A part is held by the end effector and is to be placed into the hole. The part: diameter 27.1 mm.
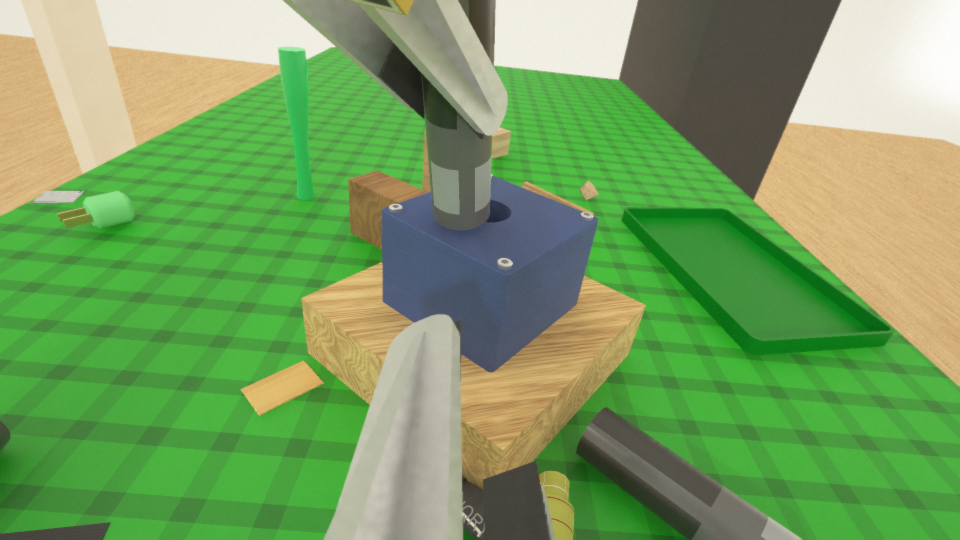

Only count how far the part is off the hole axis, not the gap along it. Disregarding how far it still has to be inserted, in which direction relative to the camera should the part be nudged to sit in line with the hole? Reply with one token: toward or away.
away
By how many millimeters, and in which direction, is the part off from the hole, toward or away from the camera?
16.5 mm toward the camera
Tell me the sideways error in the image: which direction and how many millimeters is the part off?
Left, 11.3 mm
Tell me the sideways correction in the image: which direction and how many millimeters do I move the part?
Right, 11.3 mm
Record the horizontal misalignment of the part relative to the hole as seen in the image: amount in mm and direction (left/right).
11.3 mm left
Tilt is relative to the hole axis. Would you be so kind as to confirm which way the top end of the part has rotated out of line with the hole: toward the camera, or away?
Toward
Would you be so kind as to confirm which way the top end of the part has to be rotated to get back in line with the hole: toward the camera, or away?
Away
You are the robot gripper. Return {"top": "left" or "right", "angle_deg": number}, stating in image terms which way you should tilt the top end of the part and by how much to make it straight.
{"top": "right", "angle_deg": 5}
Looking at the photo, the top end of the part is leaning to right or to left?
left
